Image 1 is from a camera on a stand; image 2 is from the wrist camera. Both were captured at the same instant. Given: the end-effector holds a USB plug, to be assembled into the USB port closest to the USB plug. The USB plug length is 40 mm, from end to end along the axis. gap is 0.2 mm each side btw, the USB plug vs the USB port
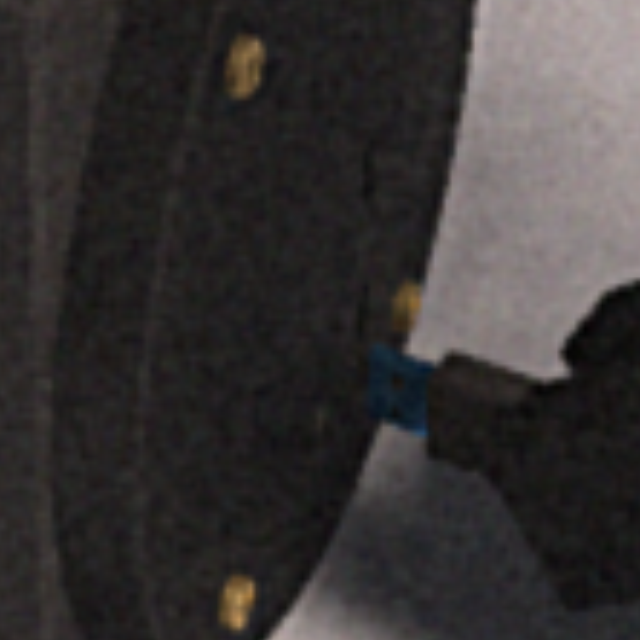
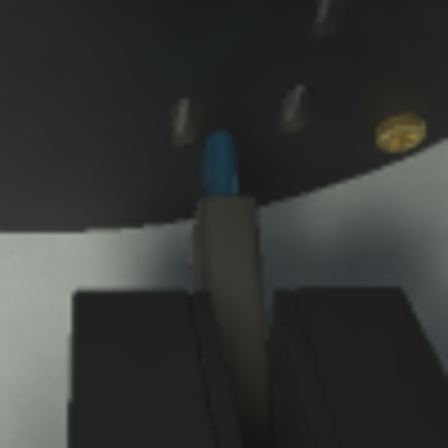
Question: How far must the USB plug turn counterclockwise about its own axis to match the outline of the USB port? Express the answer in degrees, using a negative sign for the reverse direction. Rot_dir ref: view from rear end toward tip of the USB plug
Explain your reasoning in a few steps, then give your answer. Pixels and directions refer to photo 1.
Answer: Across its tip, its midline runs from (370, 414) to (372, 345)
Matched to the USB port, that would run from (370, 414) to (372, 345)
So it's rolled about 0°
Answer: 0

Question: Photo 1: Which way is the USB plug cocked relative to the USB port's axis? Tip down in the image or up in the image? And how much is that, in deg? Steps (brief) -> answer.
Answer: Tip at (371, 380)
10 mm back along its center line: (466, 413)
If it were straight, that would be at (472, 405)
The difference has a component of 9.1 px down in the image
At about 10.84 px/mm, that's 9.1 / 10.84 = 0.8 mm
Its rear end leans asin(0.8 / 10) = 5° that way, so its tip points up in the image
Answer: 5° up

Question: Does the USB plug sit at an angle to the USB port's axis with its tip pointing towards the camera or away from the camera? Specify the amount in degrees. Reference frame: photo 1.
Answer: 6° away
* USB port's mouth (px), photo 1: (322, 391)
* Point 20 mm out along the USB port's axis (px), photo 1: (525, 441)
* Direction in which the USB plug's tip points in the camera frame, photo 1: [-0.89, -0.32, 0.34]
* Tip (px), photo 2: (216, 152)
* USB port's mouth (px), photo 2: (184, 122)
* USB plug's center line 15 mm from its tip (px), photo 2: (227, 300)
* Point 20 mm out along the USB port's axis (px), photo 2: (226, 316)
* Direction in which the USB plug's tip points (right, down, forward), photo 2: [0.00, -0.88, 0.48]
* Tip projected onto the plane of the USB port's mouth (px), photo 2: (207, 114)
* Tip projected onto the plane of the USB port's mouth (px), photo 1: (330, 370)

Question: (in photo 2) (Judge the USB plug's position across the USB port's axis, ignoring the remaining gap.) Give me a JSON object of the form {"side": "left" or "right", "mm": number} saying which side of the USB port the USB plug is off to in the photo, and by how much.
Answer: {"side": "right", "mm": 2.3}

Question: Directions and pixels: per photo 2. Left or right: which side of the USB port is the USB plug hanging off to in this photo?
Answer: right
